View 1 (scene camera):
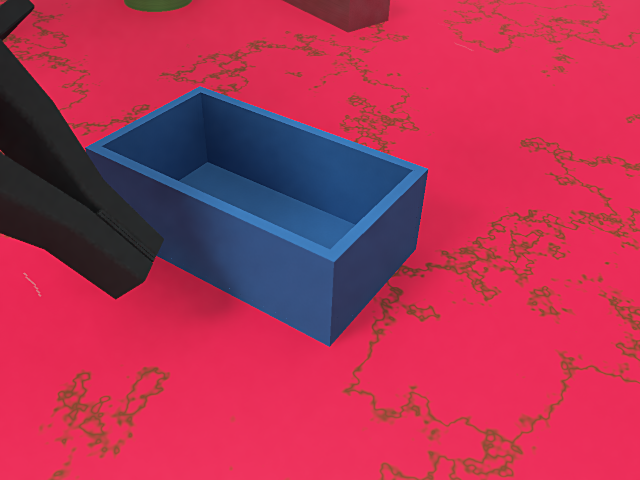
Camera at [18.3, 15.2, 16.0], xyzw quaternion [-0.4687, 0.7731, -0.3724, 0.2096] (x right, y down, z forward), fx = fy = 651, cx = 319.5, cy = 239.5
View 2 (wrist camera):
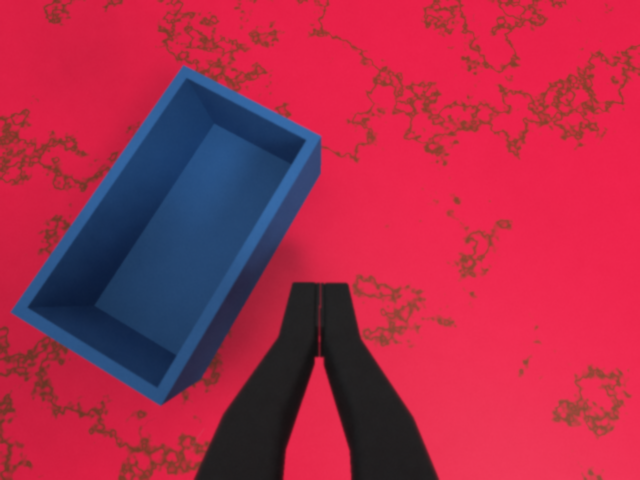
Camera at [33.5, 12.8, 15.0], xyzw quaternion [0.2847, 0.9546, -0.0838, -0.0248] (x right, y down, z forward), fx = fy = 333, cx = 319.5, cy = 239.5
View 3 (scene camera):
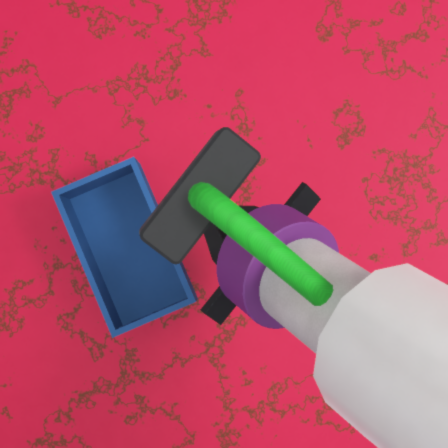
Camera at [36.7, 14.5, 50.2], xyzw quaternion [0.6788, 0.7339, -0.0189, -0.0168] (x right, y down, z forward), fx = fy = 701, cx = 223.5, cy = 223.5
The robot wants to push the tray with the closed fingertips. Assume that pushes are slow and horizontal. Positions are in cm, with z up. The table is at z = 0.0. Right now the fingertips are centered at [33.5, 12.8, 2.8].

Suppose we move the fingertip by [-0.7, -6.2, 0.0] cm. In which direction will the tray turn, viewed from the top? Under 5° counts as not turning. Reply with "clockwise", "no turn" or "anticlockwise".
anticlockwise

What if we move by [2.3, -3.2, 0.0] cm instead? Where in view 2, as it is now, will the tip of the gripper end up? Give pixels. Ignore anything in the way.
[221, 259]
